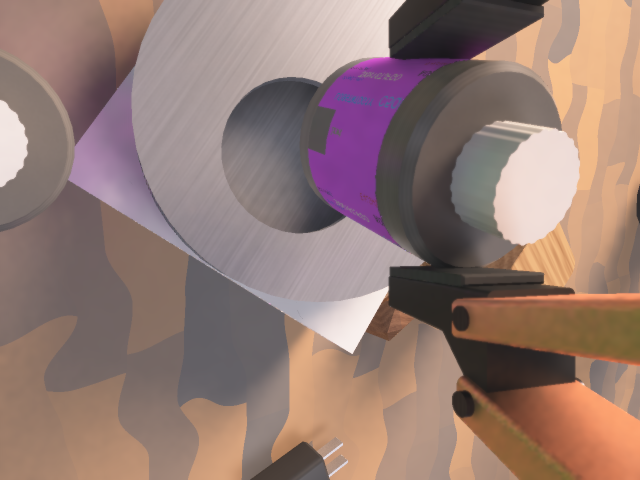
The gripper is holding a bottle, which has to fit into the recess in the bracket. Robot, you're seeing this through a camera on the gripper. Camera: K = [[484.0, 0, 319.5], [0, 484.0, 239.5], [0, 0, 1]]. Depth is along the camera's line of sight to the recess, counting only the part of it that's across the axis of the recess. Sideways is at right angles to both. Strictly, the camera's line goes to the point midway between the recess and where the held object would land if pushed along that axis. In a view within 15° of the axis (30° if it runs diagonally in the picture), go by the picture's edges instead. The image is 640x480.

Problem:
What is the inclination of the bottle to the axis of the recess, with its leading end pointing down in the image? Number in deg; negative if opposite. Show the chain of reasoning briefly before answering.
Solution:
Leading end at (366, 138)
50 mm back along its center line: (487, 174)
If it were straight, that would be at (466, 91)
The difference has a component of 84.9 px down in the image
At about 4.66 px/mm, that's 84.9 / 4.66 = 18.2 mm
Its back end leans asin(18.2 / 50) = 21° that way, so its leading end points up in the image
So: -21
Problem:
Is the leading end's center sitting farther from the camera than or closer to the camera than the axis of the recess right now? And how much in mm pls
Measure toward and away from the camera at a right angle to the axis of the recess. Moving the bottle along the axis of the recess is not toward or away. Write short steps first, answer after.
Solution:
Leading end at (366, 138), recess at (300, 155)
Gap along the axis ≈ 33.4 mm
Pushed straight in, it lands at (329, 156)
Its miss has a component of 25.4 px farther from the camera
Scale that way ≈ 2.56 px/mm
Offset = 25.4 / 2.56 = 9.9 mm
So: farther, 9.9 mm
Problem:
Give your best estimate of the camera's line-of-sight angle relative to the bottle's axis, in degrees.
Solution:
34°
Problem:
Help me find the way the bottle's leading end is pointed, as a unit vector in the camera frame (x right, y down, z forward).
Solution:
[-0.45, -0.33, 0.83]
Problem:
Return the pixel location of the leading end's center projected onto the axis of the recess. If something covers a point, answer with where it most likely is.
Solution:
(331, 136)
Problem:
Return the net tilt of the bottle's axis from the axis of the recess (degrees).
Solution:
21°
